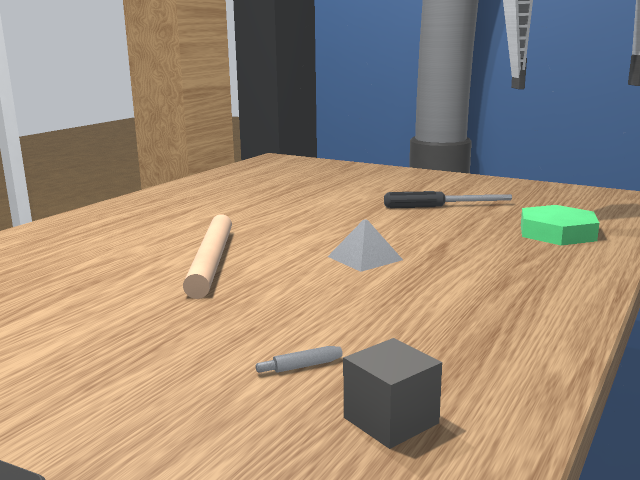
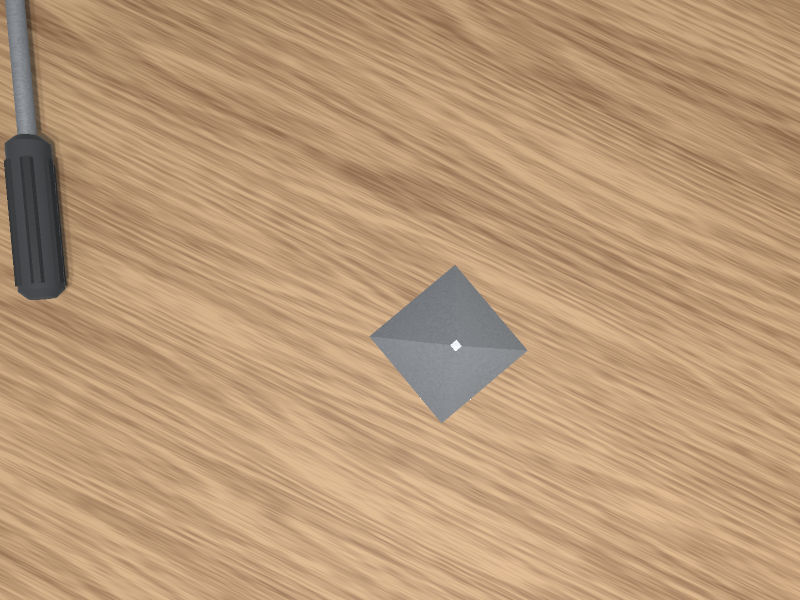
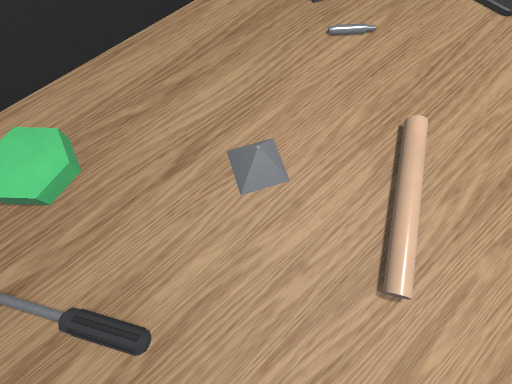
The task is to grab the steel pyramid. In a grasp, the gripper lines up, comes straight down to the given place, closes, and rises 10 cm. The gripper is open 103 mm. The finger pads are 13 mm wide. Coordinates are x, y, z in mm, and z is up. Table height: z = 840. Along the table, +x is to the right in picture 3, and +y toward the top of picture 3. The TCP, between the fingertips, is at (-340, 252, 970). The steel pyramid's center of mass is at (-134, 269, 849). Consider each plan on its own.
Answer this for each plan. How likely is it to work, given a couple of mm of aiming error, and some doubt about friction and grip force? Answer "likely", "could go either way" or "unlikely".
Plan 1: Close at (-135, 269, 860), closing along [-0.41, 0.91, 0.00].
could go either way
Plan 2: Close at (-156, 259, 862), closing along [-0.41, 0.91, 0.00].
unlikely
